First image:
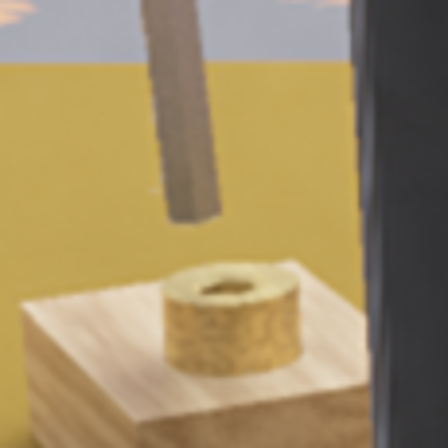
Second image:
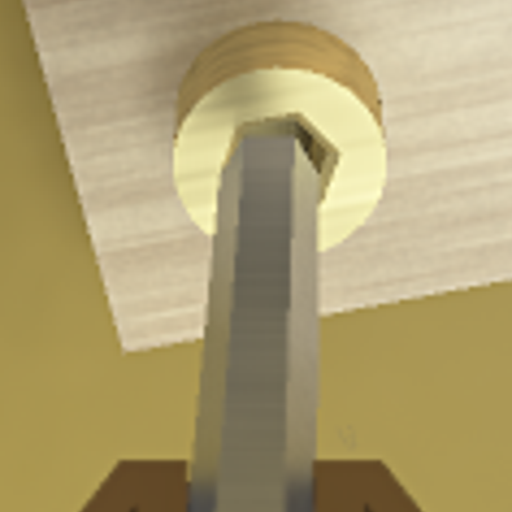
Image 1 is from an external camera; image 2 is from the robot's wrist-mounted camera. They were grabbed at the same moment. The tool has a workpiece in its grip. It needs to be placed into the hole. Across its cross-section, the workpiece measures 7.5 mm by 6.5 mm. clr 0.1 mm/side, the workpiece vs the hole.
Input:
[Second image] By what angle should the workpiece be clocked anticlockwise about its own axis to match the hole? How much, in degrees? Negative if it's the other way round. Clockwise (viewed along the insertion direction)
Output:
12

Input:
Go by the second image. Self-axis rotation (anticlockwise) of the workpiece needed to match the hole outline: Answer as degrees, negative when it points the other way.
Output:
12

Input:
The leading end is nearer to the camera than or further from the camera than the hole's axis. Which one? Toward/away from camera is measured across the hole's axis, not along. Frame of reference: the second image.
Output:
Nearer

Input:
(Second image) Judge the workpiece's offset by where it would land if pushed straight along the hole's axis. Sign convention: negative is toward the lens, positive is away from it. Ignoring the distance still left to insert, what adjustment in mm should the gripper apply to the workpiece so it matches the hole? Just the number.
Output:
3.8

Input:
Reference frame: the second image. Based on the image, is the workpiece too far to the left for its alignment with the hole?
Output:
Yes

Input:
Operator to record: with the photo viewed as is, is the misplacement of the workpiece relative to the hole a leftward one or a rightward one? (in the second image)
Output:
Leftward

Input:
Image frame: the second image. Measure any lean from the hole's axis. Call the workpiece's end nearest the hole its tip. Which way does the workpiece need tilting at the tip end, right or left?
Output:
Left

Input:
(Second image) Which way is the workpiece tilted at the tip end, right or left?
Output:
Right

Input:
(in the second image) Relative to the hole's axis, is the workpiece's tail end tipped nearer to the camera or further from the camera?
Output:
Nearer

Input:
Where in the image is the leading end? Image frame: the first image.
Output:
(194, 217)

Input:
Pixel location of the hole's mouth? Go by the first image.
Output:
(229, 283)

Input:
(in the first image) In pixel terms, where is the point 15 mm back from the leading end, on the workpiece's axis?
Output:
(179, 96)

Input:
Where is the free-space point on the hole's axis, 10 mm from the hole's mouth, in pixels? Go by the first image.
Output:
(224, 202)

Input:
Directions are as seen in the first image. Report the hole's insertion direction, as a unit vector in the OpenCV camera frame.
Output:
[0.06, 0.96, 0.27]

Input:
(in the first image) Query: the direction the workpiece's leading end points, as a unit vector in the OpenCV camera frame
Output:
[0.11, 0.95, 0.30]

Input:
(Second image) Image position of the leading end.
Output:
(269, 173)

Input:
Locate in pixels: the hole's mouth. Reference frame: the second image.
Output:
(279, 165)

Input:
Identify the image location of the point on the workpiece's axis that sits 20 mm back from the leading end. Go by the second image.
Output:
(263, 292)

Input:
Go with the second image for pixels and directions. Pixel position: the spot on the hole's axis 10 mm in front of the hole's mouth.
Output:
(281, 225)

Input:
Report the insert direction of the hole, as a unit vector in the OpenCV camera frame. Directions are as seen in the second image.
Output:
[0.00, -0.49, 0.87]

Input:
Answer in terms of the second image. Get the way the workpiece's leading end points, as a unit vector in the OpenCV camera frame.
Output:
[0.03, -0.44, 0.90]

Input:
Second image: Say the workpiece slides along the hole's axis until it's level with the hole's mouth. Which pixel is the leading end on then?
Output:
(268, 122)

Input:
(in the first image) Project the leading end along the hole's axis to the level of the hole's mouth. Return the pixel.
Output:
(199, 288)

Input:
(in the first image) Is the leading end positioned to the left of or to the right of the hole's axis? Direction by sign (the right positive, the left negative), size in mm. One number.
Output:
-3.7

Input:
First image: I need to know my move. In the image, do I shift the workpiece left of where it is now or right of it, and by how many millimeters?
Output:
Right of it, 3.7 mm
